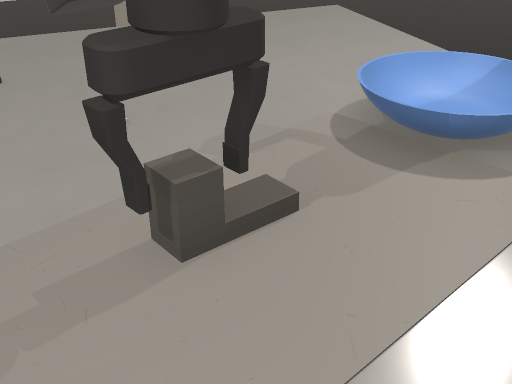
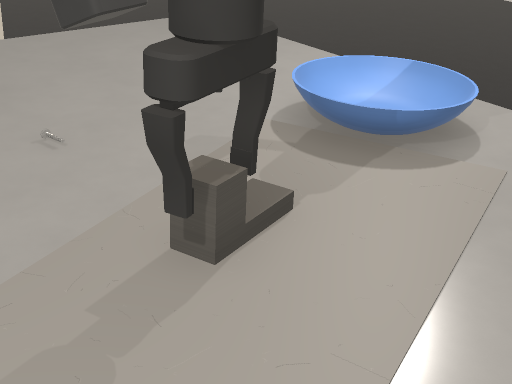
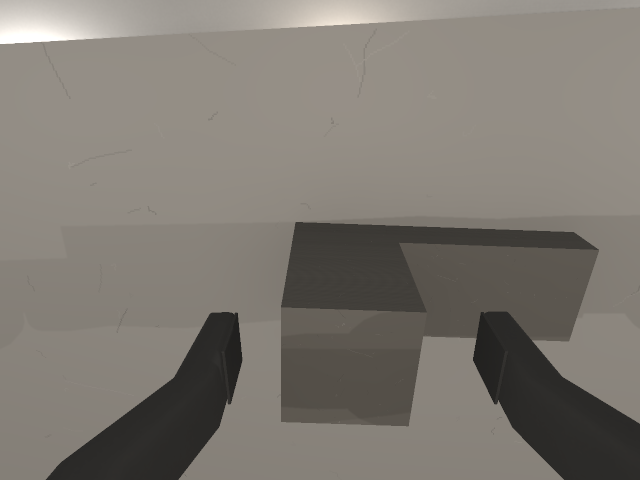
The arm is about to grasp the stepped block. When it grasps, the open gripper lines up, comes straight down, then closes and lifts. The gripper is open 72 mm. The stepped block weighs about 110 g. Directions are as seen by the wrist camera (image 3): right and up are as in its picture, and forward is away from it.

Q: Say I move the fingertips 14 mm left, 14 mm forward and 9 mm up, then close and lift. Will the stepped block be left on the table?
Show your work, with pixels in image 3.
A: Open fingertips: (207, 302) and (420, 301)
Their height above the table: 27 mm
Way in: clear.
The fingers overlap it by 32 mm from their tips.
Width at the pads: 36 mm
Once gripped, the pads press on it head-on.
Weight: about 110 g
Center of mass: (394, 300), 18 mm horizontally from the middle of where it's gripped
The pads can hold that.
Answer: No

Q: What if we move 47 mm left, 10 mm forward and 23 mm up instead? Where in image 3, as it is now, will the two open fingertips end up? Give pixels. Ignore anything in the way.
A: (104, 260) and (322, 259)
